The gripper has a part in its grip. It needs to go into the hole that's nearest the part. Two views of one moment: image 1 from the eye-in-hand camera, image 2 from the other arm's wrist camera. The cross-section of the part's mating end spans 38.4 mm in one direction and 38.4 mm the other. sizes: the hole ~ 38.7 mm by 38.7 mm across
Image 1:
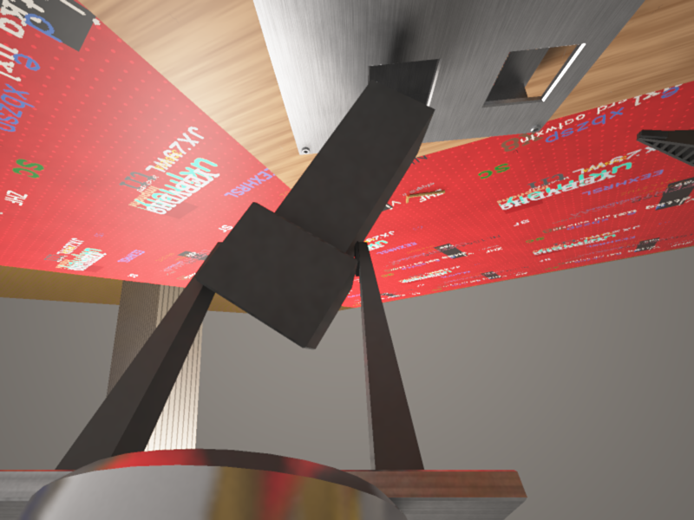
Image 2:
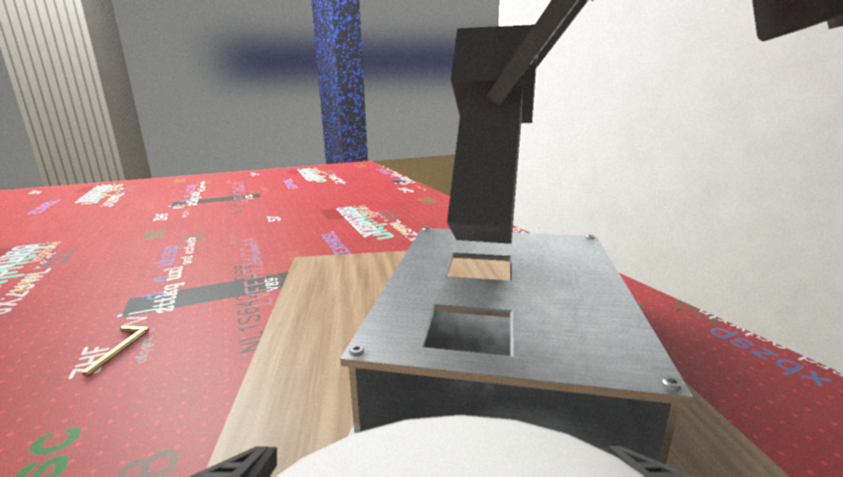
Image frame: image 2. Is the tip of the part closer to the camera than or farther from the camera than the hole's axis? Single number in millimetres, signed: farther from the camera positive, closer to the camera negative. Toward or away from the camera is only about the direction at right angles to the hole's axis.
5
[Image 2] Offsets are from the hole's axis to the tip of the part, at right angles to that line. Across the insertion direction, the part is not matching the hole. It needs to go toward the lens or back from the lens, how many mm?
Toward the lens, 5 mm.
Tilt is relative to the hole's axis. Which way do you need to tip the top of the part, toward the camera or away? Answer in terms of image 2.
toward
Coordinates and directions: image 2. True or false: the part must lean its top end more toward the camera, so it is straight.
True
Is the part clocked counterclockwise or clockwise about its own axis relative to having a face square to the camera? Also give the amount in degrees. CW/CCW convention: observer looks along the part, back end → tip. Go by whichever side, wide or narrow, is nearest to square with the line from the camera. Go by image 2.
clockwise, 6°
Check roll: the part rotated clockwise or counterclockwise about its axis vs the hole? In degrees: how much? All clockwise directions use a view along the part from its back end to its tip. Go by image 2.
clockwise, 4°
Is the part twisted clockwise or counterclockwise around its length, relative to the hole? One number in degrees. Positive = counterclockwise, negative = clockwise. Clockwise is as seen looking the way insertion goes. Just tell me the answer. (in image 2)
-4
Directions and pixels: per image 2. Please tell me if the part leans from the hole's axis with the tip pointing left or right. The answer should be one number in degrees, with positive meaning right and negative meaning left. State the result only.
-4
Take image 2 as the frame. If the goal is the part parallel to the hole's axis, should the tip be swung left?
no
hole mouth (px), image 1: (400, 91)
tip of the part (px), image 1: (397, 118)
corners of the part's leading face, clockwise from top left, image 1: (373, 80), (434, 108), (417, 151), (367, 127)
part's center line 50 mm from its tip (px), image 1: (354, 182)
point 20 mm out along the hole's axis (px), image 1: (404, 118)
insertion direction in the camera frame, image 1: [-0.07, -0.95, 0.30]
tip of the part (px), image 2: (480, 234)
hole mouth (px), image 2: (479, 265)
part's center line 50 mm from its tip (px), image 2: (487, 163)
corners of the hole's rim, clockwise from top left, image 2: (453, 252), (510, 256), (510, 279), (445, 275)
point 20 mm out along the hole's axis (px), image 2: (480, 236)
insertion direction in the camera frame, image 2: [0.01, 0.94, 0.33]
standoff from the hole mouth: 20 mm
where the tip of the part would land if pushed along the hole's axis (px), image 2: (479, 262)
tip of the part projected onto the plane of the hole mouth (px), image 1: (393, 92)
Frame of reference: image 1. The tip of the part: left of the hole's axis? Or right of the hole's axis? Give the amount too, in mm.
left, 4 mm
